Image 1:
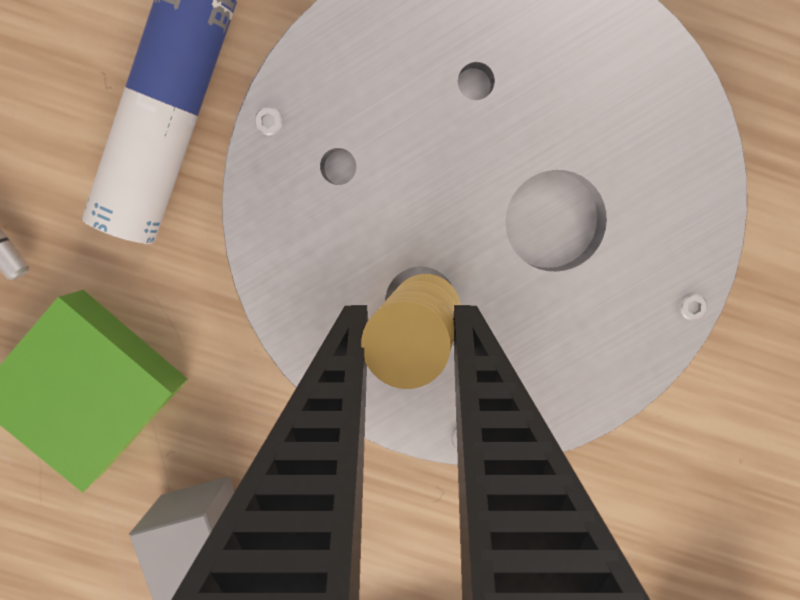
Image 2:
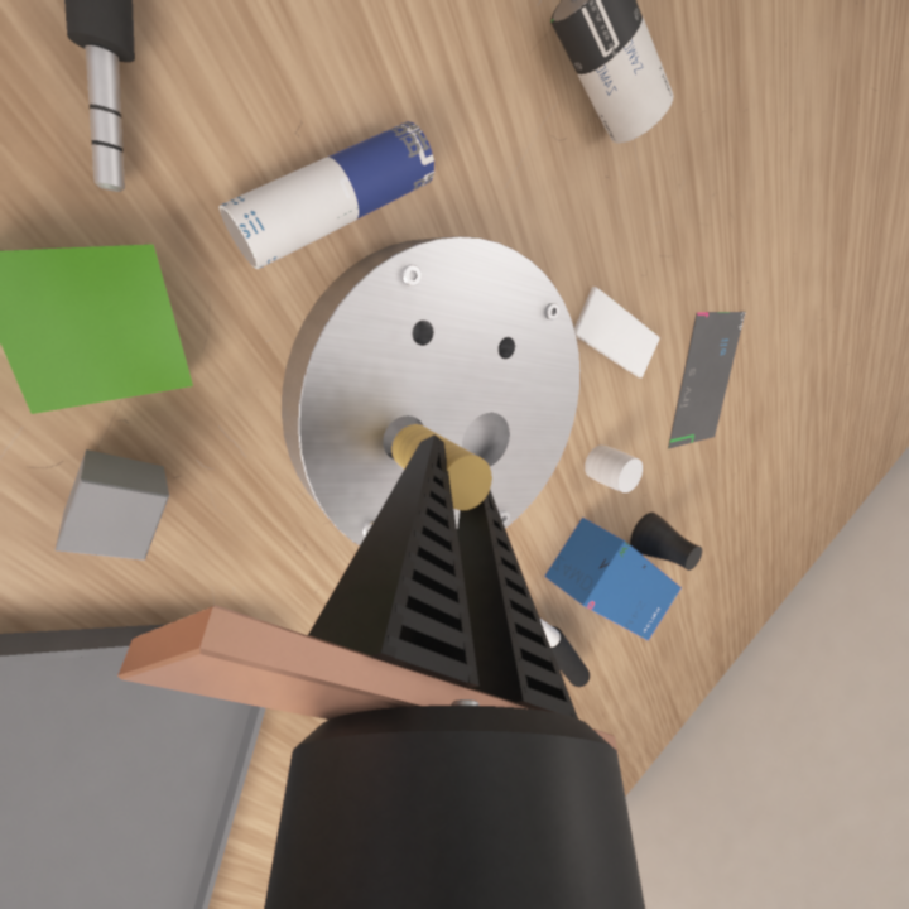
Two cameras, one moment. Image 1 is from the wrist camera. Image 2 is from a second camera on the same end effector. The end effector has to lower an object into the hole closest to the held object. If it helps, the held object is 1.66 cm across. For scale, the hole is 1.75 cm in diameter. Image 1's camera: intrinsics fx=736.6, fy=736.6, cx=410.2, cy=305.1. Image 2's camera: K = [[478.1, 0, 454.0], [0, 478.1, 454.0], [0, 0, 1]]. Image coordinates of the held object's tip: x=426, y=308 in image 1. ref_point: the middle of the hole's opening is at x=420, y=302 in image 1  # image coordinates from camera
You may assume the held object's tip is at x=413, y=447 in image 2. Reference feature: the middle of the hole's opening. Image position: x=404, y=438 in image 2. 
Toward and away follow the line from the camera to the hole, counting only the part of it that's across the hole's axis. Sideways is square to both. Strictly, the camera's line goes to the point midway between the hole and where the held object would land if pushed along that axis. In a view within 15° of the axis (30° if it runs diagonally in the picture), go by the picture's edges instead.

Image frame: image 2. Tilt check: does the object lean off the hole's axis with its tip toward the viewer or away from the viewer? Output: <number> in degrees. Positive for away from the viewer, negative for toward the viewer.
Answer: 6.7

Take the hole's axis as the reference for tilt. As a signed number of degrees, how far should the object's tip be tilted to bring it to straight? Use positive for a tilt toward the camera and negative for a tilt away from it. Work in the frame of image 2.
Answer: +6.7°

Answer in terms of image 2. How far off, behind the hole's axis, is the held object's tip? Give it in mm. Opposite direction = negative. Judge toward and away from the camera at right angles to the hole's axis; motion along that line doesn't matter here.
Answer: 1.2

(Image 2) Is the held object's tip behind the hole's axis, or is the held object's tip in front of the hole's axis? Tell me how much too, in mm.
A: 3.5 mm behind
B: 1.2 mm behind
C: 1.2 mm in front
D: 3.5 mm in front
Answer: B
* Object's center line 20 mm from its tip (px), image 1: x=417, y=324
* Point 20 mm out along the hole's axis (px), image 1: x=421, y=315
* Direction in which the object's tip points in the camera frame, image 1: [0.12, -0.17, 0.98]
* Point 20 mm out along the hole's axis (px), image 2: x=432, y=456
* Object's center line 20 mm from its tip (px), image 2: x=437, y=463
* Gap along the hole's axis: 6.0 mm
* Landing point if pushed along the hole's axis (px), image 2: x=406, y=441
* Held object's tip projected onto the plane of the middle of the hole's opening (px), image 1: x=425, y=304
